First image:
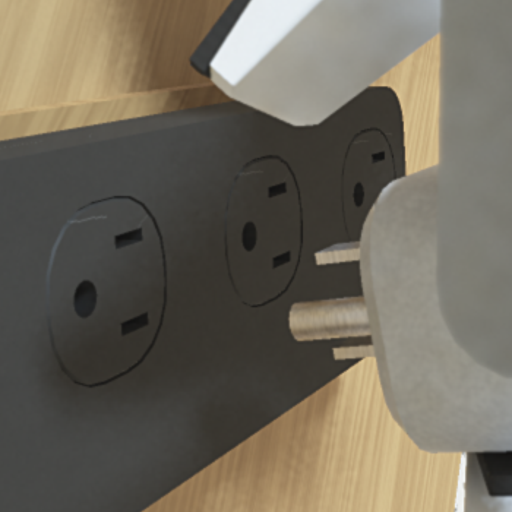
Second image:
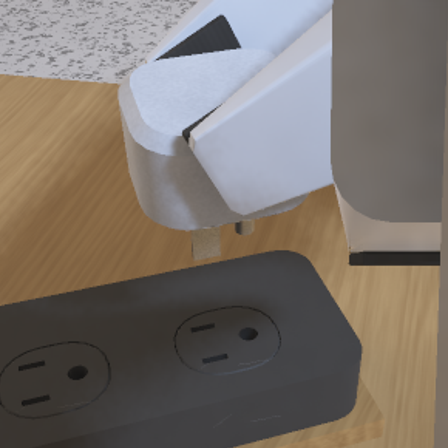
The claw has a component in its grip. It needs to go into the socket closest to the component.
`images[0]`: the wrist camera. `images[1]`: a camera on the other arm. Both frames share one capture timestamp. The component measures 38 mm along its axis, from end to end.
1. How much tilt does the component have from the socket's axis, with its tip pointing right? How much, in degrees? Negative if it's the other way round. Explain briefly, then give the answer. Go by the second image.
Tip at [220, 234]
30 mm back along its center line: [217, 123]
If it were straight, that would be at [212, 112]
The difference has a component of 4.5 px right
At about 4.9 px/mm, that's 4.5 / 4.9 = 0.9 mm
Its back end leans asin(0.9 / 30) = 2° that way, so its tip points left
Answer: -2
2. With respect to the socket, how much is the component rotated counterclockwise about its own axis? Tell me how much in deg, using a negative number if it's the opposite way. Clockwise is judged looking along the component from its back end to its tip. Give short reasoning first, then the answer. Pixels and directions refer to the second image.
Across its tip, its midline runs from [186, 241] to [253, 228]
Matched to the socket, that would run from [186, 241] to [253, 228]
So it's rolled about 0°
Answer: 0
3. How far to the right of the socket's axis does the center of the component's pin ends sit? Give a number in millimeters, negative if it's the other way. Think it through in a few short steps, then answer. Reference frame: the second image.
Tip at [220, 234], socket at [227, 338]
Gap along the axis ≈ 32.5 mm
Pushed straight in, it lands at [227, 335]
Its miss has a component of 0.1 px left
Scale that way ≈ 3.72 px/mm
Offset = 0.1 / 3.72 = 0.0 mm
Answer: 0.0
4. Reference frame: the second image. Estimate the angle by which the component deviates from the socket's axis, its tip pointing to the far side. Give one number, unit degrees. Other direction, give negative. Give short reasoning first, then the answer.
If it were straight, the component would be seen about 56° from end-on
It's seen about 48° from end-on
Its back end leans 56 - 48 = 8° to the near side, so its tip points to the far side
Answer: 8
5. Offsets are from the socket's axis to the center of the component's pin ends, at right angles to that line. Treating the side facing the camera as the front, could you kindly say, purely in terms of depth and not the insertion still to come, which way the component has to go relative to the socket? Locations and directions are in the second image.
Toward the front
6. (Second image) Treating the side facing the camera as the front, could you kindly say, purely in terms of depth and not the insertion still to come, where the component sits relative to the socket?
Behind it
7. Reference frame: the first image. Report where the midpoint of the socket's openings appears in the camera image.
[110, 289]
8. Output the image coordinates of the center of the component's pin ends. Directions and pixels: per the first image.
[315, 310]
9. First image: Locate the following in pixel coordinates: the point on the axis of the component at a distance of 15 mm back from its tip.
[422, 300]
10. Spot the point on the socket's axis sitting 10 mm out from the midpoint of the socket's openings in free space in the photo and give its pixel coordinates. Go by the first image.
[170, 292]
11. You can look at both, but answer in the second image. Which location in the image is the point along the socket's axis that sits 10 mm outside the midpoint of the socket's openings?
[225, 310]
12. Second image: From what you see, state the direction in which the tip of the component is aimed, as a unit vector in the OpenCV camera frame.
[-0.03, 0.61, 0.79]
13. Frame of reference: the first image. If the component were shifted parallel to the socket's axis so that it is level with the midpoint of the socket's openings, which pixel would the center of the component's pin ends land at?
[110, 297]
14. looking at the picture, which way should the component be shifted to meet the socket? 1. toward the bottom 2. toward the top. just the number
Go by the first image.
2
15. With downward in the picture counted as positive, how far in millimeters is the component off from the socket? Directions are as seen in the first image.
+1.1 mm
